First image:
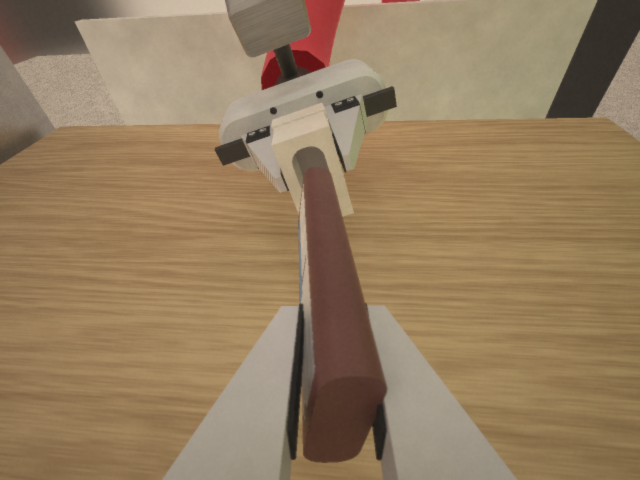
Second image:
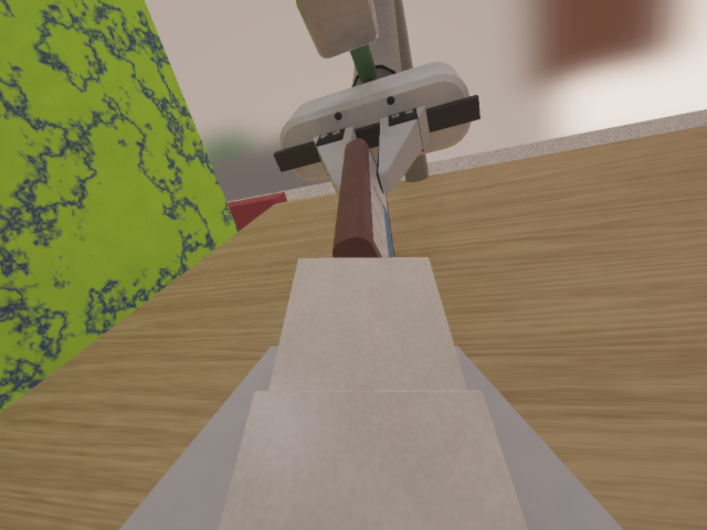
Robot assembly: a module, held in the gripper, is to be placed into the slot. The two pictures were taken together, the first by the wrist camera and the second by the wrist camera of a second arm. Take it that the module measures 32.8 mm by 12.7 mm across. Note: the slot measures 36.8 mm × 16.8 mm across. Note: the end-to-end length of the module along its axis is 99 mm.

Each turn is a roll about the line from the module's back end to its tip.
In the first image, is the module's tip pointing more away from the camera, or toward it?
away
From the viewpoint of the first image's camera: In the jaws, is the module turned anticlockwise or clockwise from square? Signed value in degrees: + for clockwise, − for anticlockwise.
9
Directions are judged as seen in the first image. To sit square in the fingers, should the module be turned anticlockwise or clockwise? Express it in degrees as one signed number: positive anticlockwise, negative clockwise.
9
